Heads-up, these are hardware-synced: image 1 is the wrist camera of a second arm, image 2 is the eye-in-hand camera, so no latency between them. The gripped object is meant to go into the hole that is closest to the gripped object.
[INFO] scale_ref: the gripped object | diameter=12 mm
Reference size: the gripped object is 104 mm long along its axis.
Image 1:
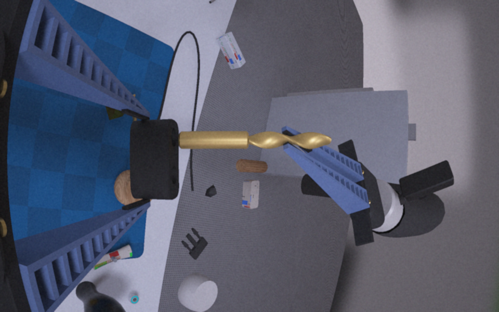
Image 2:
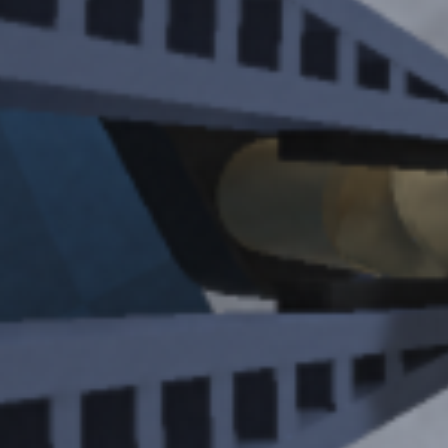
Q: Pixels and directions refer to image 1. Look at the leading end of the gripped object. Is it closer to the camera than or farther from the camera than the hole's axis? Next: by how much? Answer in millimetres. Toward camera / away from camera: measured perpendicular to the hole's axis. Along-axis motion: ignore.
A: Farther, 6.1 mm

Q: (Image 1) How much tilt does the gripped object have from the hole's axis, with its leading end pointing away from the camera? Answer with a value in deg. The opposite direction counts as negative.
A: -4

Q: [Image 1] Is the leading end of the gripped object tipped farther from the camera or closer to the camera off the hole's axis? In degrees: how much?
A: Closer, 4°
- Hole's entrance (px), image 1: (174, 137)
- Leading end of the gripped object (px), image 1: (179, 140)
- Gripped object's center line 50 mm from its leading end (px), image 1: (252, 140)
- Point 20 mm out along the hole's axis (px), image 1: (203, 136)
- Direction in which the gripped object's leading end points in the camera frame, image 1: [-1.00, 0.00, -0.07]
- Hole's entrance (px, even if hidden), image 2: (313, 178)
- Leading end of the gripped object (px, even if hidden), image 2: (267, 196)
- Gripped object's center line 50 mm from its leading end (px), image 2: (398, 208)
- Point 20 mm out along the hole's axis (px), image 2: (375, 174)
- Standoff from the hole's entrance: 2.2 mm
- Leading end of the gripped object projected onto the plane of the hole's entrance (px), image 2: (262, 196)
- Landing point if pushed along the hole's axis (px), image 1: (176, 140)
